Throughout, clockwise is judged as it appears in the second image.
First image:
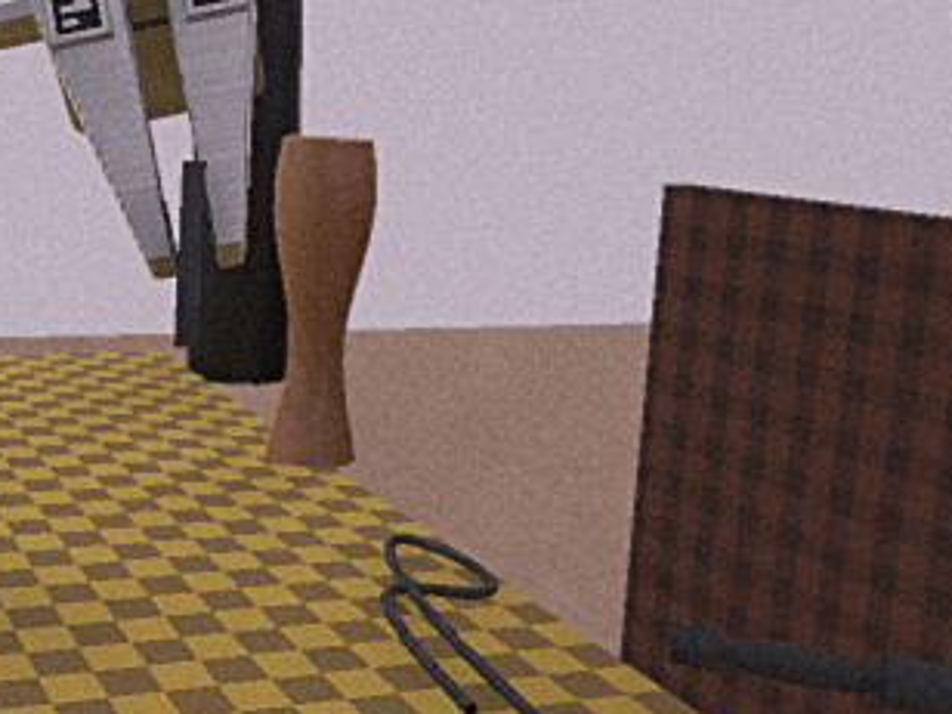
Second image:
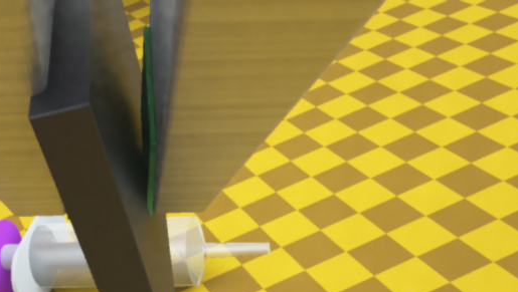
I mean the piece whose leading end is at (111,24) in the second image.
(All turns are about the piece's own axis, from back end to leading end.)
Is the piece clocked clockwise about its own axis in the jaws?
no

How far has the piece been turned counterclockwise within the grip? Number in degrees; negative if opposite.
14
